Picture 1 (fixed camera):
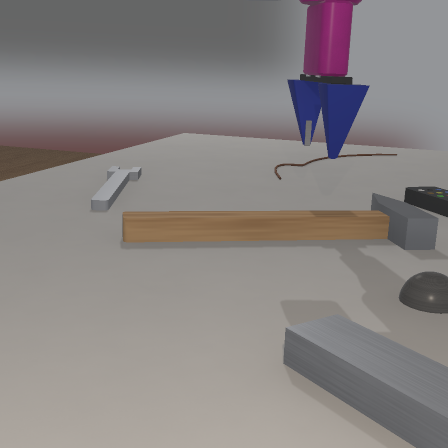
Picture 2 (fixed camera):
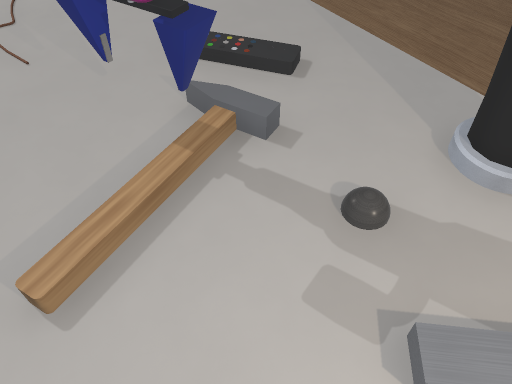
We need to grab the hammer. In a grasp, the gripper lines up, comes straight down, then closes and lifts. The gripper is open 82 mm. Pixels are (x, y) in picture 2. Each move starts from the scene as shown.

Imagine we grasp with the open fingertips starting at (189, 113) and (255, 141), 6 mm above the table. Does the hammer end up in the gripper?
Yes.

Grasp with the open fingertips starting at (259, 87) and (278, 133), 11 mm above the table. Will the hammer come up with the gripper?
No.

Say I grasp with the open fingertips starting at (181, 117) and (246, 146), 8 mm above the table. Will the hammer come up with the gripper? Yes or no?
Yes

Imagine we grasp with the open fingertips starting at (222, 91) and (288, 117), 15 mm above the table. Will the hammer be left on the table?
Yes.

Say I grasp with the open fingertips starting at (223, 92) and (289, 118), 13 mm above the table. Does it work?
No

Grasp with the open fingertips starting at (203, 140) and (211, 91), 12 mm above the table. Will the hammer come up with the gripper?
No

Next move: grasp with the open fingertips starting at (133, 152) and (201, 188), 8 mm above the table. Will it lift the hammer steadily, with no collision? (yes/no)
no

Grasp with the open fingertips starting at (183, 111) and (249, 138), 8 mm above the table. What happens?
It's held firmly, and lifts cleanly.

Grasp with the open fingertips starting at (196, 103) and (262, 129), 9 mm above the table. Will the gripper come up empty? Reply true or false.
true

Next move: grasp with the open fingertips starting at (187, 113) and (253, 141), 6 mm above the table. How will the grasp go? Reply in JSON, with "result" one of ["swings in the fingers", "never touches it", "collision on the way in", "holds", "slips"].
{"result": "holds"}

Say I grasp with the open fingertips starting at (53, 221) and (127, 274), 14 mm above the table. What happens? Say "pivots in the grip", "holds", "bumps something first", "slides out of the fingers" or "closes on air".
pivots in the grip

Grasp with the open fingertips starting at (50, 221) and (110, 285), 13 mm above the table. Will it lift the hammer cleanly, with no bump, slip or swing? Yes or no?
No

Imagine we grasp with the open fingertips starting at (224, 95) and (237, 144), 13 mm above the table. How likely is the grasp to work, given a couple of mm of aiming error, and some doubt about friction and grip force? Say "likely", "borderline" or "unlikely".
borderline
